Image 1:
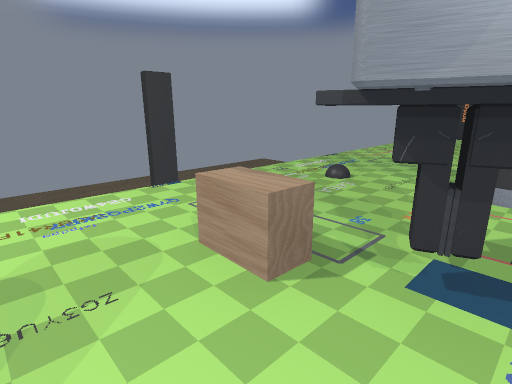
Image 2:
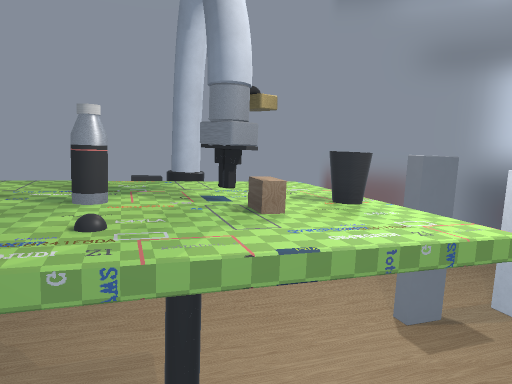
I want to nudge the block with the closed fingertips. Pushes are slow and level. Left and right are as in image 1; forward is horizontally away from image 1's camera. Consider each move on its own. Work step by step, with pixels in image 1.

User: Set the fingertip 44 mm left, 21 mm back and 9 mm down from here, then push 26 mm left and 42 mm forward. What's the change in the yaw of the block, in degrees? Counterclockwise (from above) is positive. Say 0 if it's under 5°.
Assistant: Center of mass: [251, 215]
Path: [355, 294] to [280, 247]
Looking along the push, its line passes 2 mm right of the center of mass.
That leaves almost no lever to turn it.
Answer: 0

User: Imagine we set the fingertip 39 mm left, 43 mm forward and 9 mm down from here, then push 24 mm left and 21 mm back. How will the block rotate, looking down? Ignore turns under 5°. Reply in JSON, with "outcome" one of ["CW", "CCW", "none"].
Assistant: Center of mass: [251, 215]
Path: [328, 231] to [291, 248]
Looking along the push, its line passes 29 mm left of the center of mass.
Pushing on the left turns it clockwise.
Answer: {"outcome": "CW"}

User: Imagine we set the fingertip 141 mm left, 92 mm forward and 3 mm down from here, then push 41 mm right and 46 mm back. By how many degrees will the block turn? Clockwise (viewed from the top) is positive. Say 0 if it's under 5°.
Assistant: Center of mass: [251, 215]
Path: [174, 199] to [224, 220]
Looking along the push, its line passes 9 mm right of the center of mass.
Pushing on the right turns it counterclockwise.
Answer: -20

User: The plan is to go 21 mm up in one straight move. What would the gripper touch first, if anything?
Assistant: Path of the gripper's tip: [441, 249] to [448, 203]
Height above the table: 20 mm to 41 mm
Nothing is in the way.
Answer: Nothing

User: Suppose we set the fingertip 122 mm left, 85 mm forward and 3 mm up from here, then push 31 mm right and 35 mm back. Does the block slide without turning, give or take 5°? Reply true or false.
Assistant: Center of mass: [251, 215]
Path: [199, 193] to [240, 209]
The line of the push goes through the center of mass.
That leaves almost no lever to turn it.
Answer: true
